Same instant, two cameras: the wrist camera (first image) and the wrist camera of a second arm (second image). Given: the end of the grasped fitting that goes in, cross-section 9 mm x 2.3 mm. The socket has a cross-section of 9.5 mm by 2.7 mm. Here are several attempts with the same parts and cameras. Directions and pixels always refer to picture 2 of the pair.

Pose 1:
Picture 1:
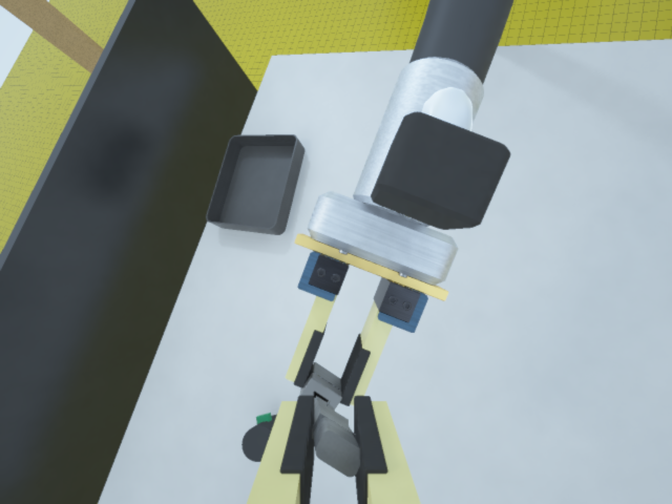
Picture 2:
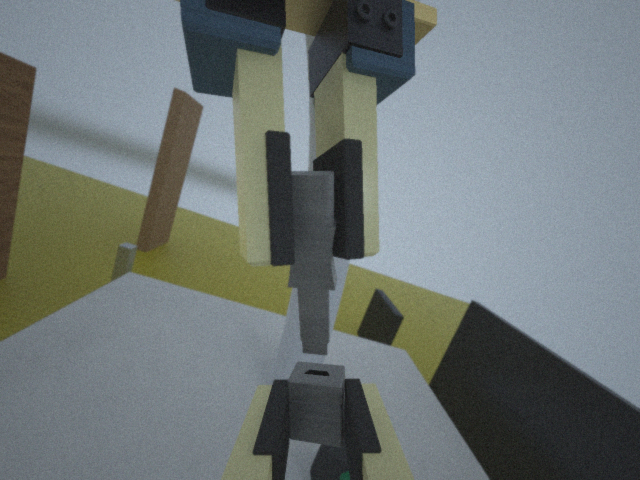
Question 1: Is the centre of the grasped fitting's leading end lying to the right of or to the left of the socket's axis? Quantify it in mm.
left, 0.5 mm
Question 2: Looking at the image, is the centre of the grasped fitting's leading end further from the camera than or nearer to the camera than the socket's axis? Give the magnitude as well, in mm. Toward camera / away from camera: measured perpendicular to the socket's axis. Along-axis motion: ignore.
nearer, 3.2 mm

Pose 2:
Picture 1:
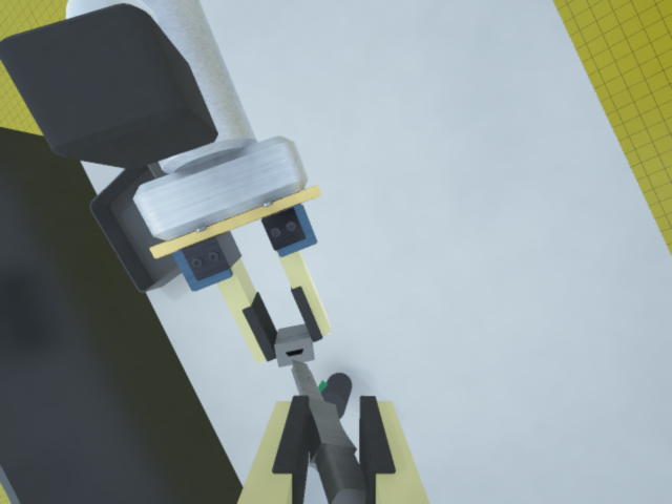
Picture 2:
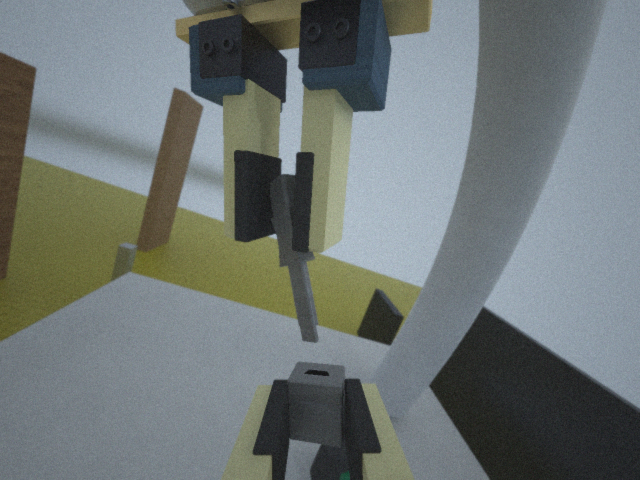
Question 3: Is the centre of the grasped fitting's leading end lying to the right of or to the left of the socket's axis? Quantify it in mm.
left, 2.0 mm
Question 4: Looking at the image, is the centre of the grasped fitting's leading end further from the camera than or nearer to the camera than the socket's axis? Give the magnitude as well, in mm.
further, 0.2 mm

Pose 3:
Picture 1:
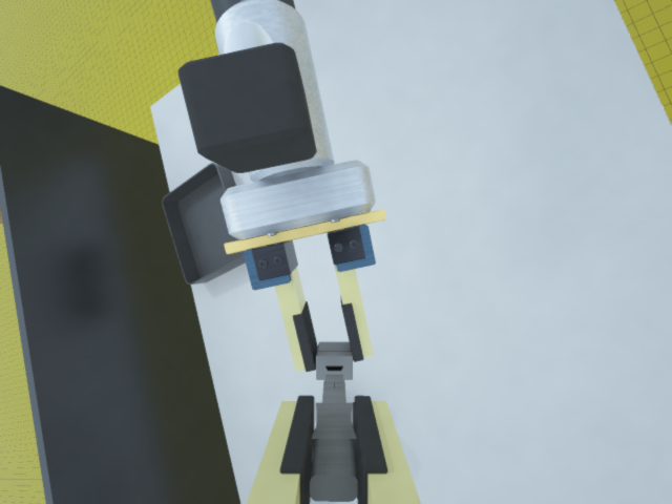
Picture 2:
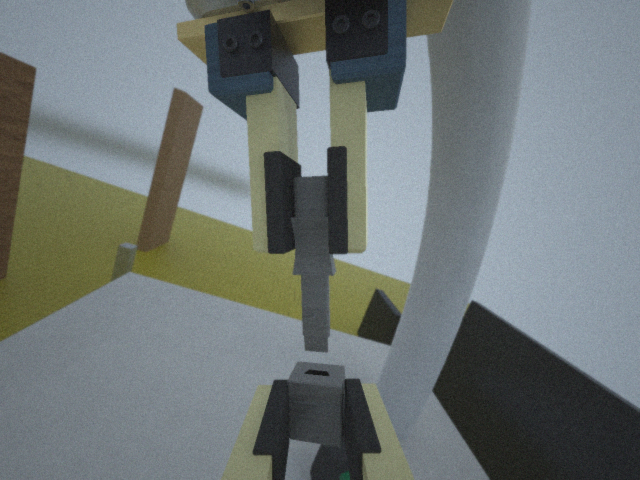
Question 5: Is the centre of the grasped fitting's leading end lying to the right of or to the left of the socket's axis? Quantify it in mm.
0.0 mm
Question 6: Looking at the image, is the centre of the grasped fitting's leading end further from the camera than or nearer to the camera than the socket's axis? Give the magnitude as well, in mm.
0.0 mm
